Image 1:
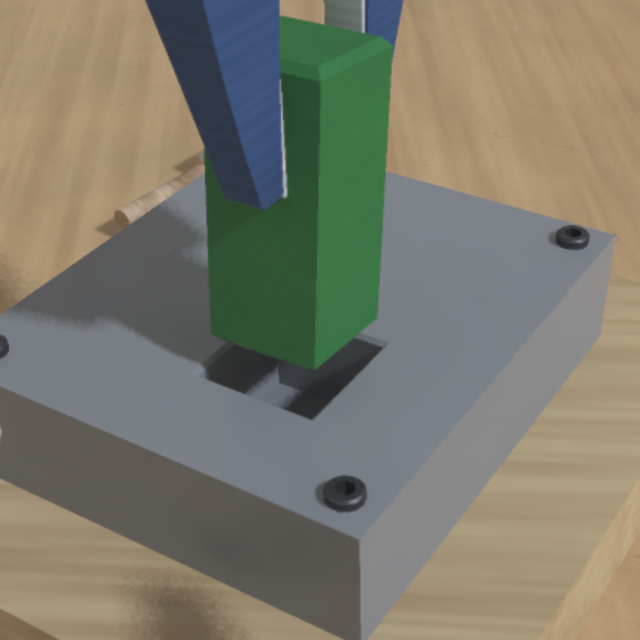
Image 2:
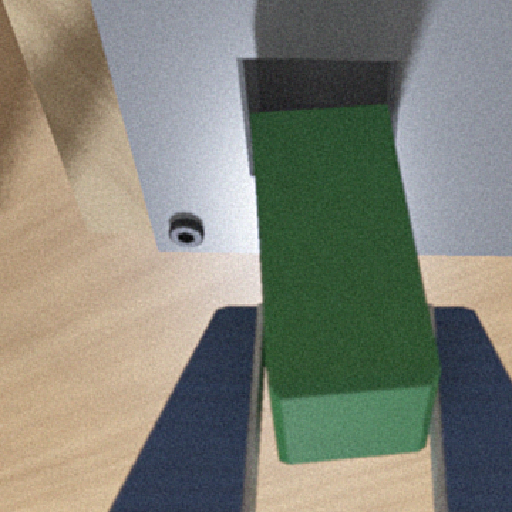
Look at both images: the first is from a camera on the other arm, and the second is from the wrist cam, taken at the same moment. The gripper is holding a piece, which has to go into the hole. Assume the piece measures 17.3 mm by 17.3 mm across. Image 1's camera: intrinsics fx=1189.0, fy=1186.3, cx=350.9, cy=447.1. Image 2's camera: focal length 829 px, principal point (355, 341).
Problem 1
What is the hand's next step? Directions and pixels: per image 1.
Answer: Swing the piece's tail end 3° left and 5° toward the camera, pivoting on its tip. Then guide it straight in.
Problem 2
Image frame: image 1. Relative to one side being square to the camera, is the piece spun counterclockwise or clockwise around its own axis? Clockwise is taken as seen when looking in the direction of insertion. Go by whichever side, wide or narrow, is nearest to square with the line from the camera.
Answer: clockwise
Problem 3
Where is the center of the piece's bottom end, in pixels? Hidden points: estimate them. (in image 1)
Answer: (295, 333)
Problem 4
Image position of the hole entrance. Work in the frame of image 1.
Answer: (291, 357)
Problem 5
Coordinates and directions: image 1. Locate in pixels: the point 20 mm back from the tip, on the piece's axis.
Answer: (296, 203)
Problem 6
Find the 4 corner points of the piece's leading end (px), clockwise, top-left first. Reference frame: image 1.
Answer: (222, 340), (280, 298), (366, 326), (311, 371)
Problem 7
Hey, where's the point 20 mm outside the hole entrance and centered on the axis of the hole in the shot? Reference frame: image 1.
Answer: (284, 239)
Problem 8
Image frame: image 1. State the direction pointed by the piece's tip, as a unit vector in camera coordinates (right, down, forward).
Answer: [-0.04, 0.81, 0.58]
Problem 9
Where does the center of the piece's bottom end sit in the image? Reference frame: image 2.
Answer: (319, 153)
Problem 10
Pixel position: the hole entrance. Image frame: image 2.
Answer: (320, 123)
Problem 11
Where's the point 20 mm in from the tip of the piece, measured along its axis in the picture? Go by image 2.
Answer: (334, 269)
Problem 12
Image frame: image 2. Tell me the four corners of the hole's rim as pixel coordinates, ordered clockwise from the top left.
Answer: (242, 61), (397, 64), (388, 176), (253, 173)
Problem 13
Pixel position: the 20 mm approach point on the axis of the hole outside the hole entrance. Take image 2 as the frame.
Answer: (317, 235)
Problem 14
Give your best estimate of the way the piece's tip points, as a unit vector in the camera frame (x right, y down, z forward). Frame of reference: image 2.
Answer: [-0.11, -0.83, 0.55]
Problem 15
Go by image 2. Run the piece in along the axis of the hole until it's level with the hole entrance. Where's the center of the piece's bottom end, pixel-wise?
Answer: (320, 128)
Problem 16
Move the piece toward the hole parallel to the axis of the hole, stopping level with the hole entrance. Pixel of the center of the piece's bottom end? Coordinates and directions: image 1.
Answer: (296, 359)
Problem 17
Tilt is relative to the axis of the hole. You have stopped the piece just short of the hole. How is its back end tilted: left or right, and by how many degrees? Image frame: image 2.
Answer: Right, 6°
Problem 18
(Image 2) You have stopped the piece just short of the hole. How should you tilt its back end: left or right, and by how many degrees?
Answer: Left, 6°
